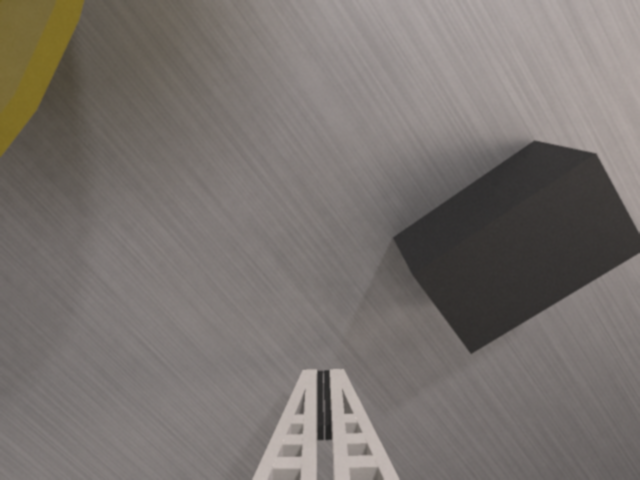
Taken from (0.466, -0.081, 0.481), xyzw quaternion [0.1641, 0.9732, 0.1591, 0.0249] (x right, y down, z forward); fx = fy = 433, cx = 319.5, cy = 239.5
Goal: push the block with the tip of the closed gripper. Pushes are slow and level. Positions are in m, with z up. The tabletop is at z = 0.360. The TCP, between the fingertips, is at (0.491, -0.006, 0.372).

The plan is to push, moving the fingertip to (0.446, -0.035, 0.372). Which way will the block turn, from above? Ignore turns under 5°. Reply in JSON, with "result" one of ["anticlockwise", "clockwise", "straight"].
{"result": "clockwise"}

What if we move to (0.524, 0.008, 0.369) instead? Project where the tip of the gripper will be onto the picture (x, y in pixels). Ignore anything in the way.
(240, 433)

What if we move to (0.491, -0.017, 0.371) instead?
(311, 345)

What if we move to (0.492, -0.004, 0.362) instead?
(321, 363)
